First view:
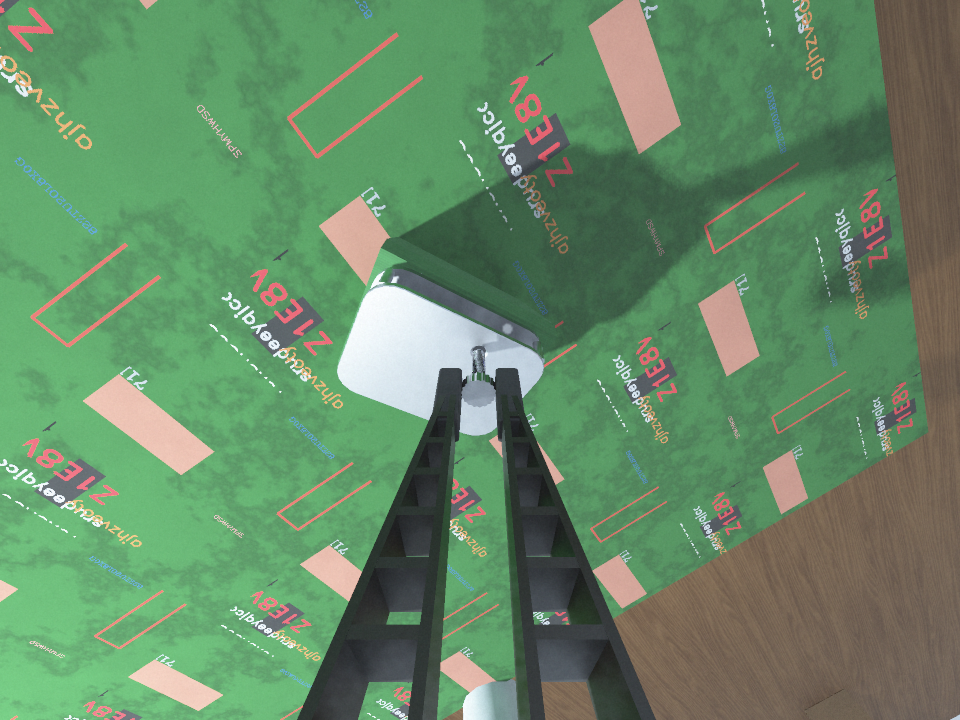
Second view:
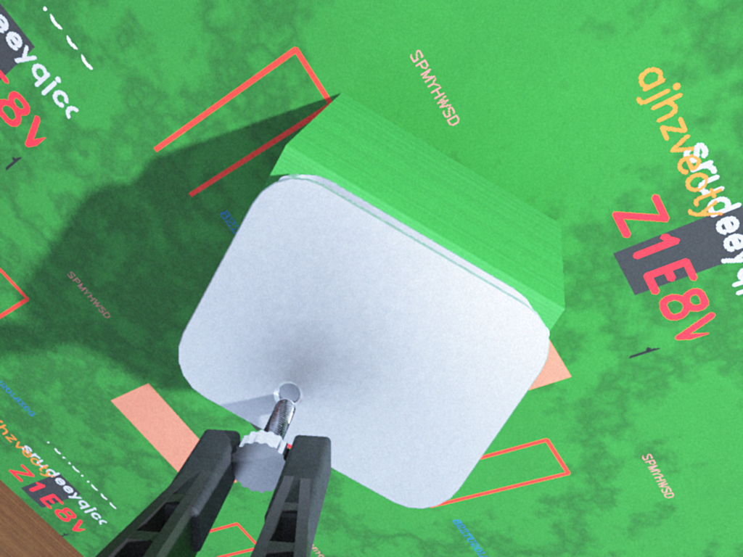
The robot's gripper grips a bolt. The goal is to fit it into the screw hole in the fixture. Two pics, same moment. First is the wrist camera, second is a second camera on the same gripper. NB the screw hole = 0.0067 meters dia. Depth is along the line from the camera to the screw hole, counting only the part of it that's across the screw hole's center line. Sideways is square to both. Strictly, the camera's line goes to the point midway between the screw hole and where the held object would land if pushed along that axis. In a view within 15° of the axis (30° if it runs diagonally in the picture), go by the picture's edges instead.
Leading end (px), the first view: (478, 354)
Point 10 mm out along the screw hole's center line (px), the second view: (281, 409)
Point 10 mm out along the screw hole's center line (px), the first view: (478, 365)
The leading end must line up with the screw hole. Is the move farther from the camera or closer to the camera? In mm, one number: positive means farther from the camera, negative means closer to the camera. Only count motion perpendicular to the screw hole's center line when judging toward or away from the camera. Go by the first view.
2
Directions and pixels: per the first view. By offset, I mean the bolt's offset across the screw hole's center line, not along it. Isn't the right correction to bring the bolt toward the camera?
No
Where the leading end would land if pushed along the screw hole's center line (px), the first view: (479, 349)
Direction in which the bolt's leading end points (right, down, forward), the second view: [0.09, -0.29, 0.95]
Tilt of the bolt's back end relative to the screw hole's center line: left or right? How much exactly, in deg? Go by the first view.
1.6° right
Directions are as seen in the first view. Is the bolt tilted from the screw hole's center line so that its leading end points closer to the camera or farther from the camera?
Farther
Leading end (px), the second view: (285, 407)
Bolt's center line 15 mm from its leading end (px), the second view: (273, 434)
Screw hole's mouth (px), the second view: (288, 395)
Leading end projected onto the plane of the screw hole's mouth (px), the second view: (288, 401)
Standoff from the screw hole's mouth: 4 mm
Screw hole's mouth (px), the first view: (479, 352)
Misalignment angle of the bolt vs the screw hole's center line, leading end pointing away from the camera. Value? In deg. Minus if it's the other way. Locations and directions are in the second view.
-5.2
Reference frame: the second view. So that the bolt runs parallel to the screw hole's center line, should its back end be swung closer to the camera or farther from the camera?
Closer
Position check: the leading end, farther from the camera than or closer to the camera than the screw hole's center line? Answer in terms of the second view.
Farther
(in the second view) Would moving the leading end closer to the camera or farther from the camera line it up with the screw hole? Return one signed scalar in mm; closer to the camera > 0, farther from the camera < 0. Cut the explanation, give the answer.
2
